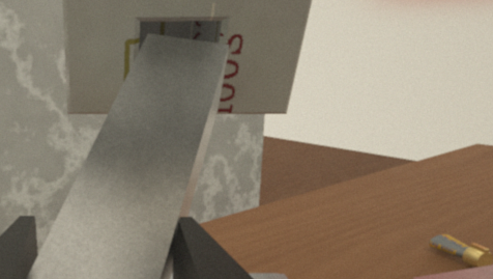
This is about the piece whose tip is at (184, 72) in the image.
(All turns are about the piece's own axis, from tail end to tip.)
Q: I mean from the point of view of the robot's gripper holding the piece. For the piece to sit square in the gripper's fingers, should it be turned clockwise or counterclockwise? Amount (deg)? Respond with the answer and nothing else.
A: clockwise, 3°

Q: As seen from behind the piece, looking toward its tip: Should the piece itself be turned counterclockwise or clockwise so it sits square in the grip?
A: clockwise
